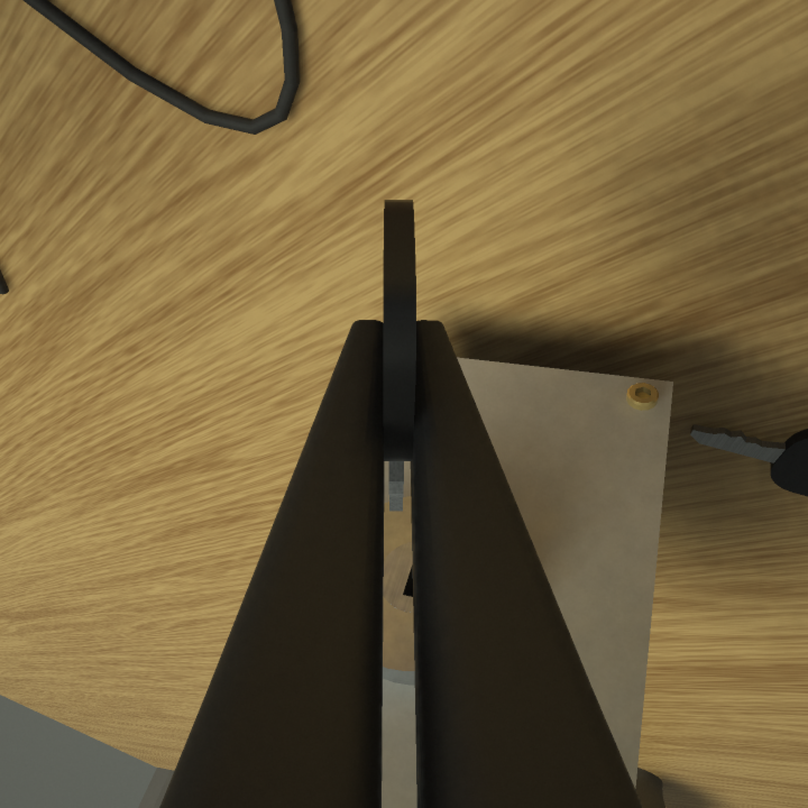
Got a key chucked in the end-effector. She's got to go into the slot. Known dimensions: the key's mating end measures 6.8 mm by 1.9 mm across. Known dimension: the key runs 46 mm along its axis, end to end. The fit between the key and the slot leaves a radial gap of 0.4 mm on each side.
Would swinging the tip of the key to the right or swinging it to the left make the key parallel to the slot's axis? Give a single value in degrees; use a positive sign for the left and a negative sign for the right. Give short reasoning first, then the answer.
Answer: Tip at (395, 505)
30 mm back along its center line: (397, 356)
If it were straight, that would be at (352, 358)
The difference has a component of 44.3 px to the right
At about 9.07 px/mm, that's 44.3 / 9.07 = 4.9 mm
Its back end leans asin(4.9 / 30) = 9° that way, so its tip points to the left
Answer: -9
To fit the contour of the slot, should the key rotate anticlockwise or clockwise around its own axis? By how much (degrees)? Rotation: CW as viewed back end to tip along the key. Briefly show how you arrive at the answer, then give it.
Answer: Across its tip, its midline runs from (389, 505) to (402, 505)
Matched to the slot, that would run from (389, 503) to (402, 506)
So it's rolled about 18° anticlockwise
Answer: 18 degrees clockwise
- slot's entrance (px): (416, 575)
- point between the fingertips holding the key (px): (397, 354)
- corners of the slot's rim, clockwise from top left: (415, 553), (430, 557), (418, 598), (402, 594)
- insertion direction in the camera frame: [0.15, 0.64, 0.75]
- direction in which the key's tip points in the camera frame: [-0.02, 0.65, 0.76]
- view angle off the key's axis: 33 degrees
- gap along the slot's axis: 21.5 mm
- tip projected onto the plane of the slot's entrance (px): (416, 575)
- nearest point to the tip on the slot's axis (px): (395, 505)
